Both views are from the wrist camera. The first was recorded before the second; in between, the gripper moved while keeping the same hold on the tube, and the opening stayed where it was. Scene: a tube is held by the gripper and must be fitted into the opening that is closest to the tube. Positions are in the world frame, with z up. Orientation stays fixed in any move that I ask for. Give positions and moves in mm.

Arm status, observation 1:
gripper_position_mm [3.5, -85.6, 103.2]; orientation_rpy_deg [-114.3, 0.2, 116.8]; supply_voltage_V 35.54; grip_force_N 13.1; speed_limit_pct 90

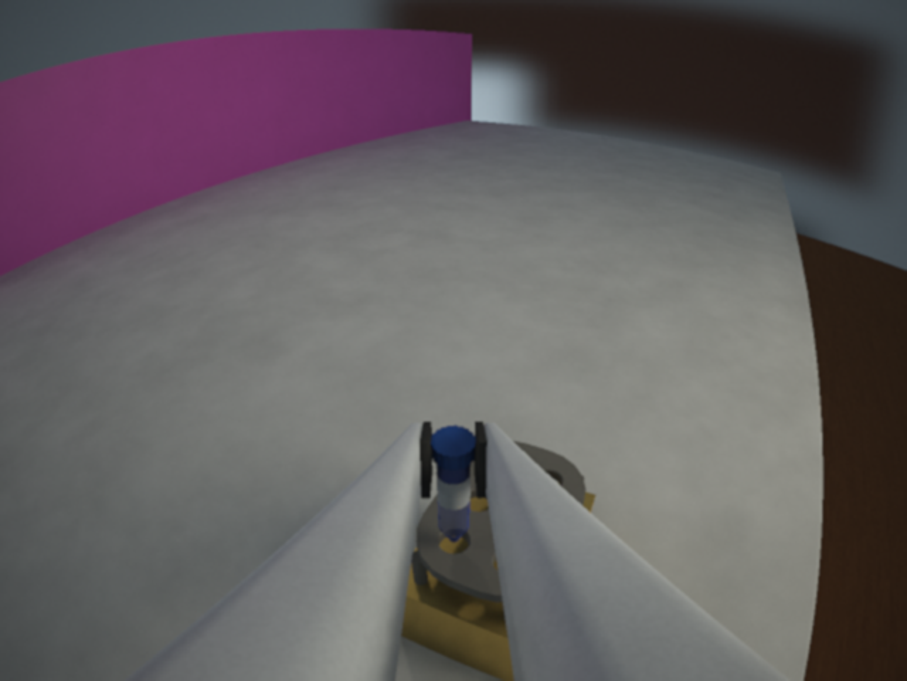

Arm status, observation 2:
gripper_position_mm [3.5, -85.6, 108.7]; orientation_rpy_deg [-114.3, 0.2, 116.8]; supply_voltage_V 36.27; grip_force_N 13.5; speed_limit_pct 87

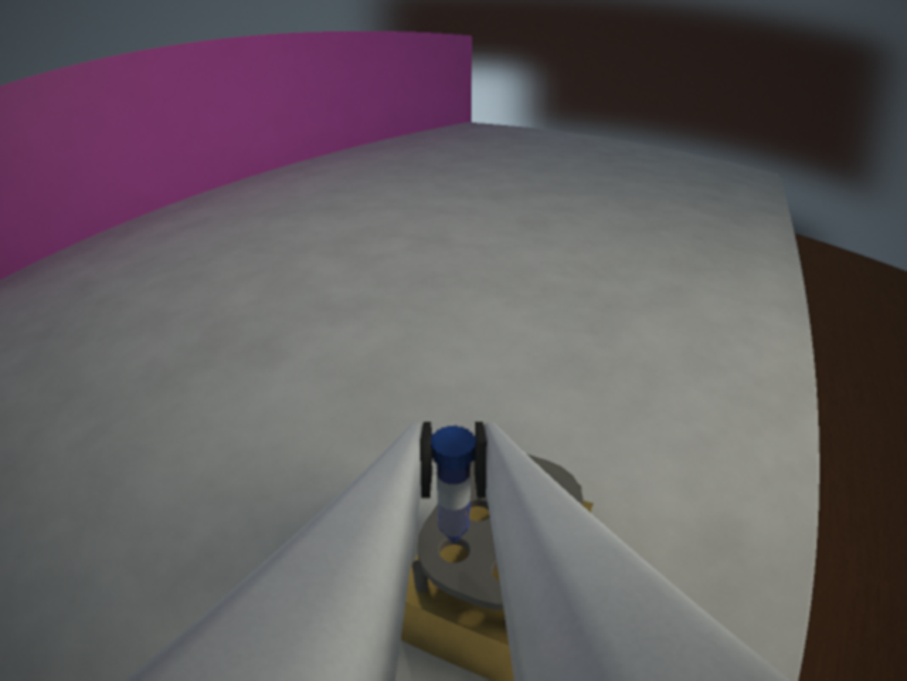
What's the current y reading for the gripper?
-85.6 mm

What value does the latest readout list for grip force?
13.5 N
